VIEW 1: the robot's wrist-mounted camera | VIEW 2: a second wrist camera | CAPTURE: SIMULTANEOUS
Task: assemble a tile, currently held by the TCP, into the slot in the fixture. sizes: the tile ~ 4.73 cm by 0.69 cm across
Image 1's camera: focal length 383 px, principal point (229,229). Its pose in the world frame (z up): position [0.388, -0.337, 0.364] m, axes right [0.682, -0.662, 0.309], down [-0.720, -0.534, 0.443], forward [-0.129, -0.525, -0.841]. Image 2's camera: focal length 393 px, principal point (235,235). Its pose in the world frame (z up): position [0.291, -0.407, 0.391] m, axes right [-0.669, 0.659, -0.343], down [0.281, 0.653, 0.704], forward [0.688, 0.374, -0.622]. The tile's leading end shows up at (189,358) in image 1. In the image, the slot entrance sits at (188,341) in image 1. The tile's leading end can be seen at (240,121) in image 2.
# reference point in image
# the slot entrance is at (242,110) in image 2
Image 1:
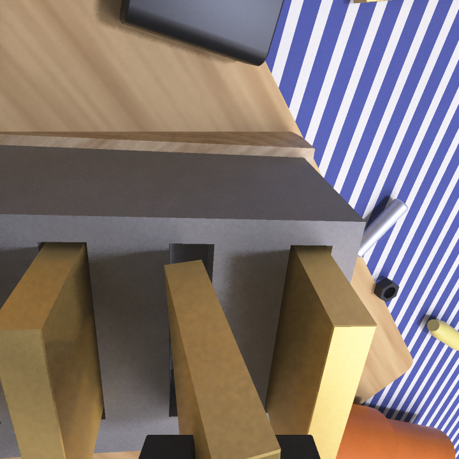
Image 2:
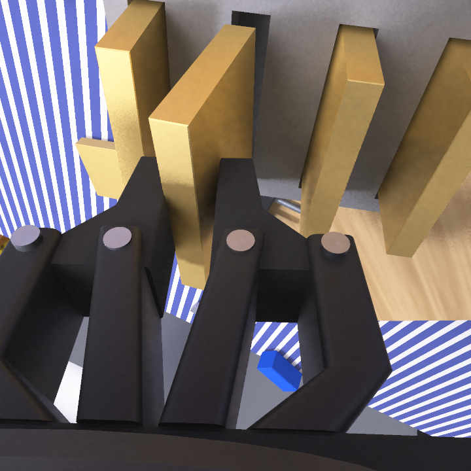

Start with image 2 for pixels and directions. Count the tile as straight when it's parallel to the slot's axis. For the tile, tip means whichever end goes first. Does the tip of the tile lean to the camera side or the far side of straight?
It leans to the camera side, by 2.1°.

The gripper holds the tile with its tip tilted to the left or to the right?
The tip is tilted to the right.

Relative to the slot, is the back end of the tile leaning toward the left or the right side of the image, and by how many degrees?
Toward the left side, 9.8 degrees

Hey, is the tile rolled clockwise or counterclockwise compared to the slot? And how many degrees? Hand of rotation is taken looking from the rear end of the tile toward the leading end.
counterclockwise, 4.1°
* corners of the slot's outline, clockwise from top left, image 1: (169,243), (214,244), (204,415), (168,416)
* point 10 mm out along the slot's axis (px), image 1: (189,376)
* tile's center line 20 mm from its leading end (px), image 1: (211,445)
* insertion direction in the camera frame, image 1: [-0.10, -0.45, 0.89]
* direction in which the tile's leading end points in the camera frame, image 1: [-0.27, -0.43, 0.86]
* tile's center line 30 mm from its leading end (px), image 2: (198,197)
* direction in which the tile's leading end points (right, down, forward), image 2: [0.31, -0.73, 0.62]
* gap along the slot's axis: 5.0 mm
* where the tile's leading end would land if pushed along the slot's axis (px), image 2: (242,110)
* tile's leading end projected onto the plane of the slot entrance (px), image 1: (188,341)
